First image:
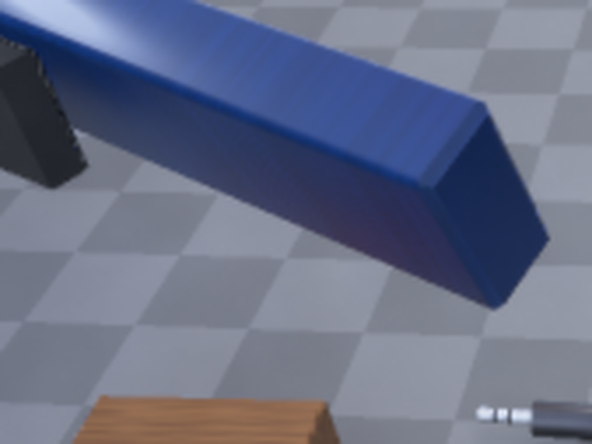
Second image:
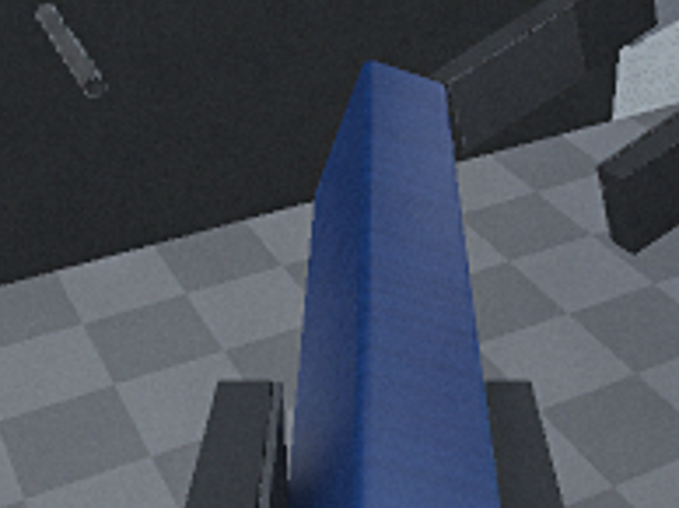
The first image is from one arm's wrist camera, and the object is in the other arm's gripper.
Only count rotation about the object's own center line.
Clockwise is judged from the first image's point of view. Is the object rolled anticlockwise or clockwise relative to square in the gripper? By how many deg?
anticlockwise, 19°
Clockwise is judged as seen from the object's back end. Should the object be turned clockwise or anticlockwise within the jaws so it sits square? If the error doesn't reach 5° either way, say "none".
anticlockwise
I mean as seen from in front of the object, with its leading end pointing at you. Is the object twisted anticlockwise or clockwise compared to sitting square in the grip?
anticlockwise
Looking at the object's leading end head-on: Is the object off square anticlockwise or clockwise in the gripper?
anticlockwise
